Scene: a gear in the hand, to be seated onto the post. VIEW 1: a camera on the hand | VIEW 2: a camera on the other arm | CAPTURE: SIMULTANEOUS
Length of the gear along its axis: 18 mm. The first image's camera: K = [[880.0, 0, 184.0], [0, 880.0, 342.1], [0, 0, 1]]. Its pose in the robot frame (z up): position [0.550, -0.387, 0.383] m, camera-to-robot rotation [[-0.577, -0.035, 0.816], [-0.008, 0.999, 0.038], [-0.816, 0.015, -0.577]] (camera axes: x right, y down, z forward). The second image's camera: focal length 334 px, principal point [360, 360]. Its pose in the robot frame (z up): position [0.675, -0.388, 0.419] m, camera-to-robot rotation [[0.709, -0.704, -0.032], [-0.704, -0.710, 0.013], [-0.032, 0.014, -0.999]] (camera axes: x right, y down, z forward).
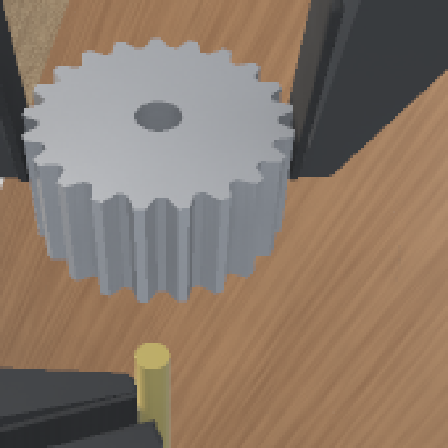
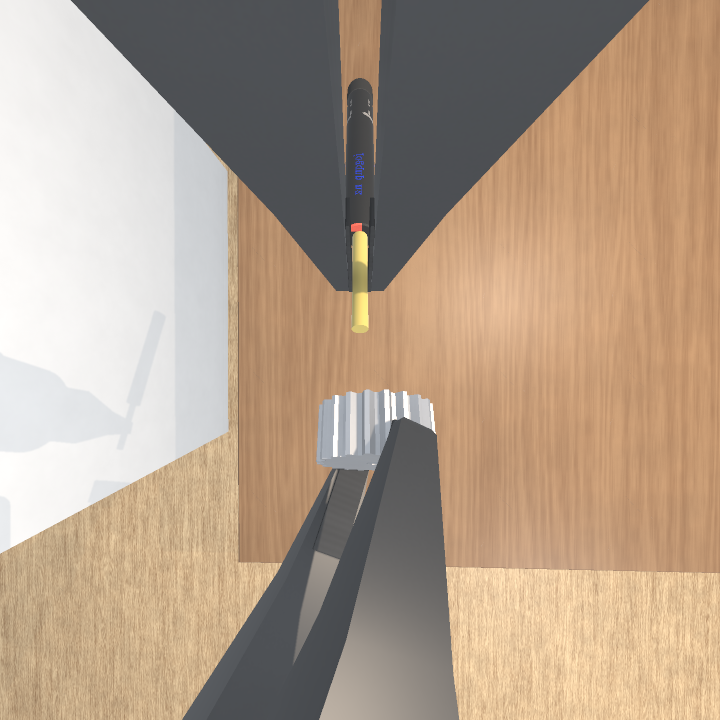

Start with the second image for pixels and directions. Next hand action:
Move the gear 5.1 mm left and 3.8 mm to the near side. Then slide it straight on.
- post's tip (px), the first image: [152, 355]
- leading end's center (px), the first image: [159, 210]
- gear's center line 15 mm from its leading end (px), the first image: [158, 132]
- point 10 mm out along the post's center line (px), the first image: [151, 318]
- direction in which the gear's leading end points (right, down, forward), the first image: [-0.01, 0.62, 0.78]
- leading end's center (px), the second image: [375, 408]
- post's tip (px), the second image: [360, 329]
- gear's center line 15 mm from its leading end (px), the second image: [376, 454]
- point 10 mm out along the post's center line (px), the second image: [360, 354]
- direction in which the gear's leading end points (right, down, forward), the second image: [0.00, -0.91, 0.42]
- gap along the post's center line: 28.4 mm
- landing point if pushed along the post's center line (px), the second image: [374, 334]
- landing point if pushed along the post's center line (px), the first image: [161, 328]
